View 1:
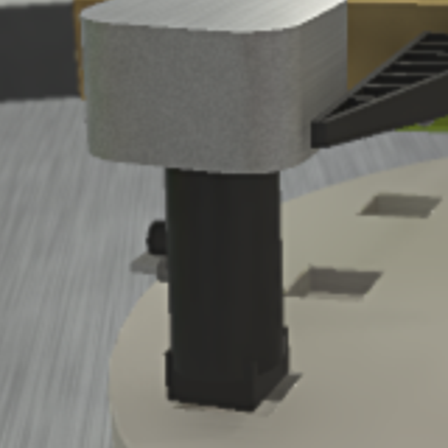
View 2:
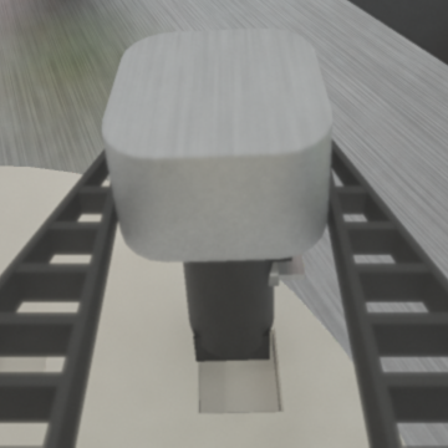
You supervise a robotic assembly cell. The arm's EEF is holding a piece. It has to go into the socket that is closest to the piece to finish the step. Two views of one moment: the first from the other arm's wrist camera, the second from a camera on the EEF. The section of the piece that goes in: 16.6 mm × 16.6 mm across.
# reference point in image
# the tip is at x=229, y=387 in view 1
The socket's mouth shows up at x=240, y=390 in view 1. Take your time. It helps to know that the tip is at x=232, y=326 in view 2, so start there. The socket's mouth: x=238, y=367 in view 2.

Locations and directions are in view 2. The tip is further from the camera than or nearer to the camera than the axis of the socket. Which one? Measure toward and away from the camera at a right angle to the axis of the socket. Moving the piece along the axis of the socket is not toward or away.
further
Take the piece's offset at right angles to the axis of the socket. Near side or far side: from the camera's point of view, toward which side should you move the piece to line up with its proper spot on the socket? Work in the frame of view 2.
Near side
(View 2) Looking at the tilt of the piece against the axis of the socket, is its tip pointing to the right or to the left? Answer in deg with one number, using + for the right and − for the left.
3
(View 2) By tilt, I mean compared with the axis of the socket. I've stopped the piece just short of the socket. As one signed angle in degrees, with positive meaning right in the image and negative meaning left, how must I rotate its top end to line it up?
3°
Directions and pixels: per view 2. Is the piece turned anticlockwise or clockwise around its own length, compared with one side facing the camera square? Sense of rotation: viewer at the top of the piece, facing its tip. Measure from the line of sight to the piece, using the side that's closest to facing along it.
clockwise
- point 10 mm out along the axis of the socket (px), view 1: x=236, y=340
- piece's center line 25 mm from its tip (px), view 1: x=225, y=257
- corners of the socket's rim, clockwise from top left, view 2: x=200, y=330, x=273, y=328, x=281, y=409, x=199, y=411
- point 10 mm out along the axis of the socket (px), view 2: x=239, y=340
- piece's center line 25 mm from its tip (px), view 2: x=227, y=253
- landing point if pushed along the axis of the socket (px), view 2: x=232, y=336
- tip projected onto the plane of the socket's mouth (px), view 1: x=230, y=407
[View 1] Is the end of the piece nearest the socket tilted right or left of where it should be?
left
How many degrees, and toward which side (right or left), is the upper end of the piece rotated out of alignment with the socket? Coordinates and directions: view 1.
2° to the right
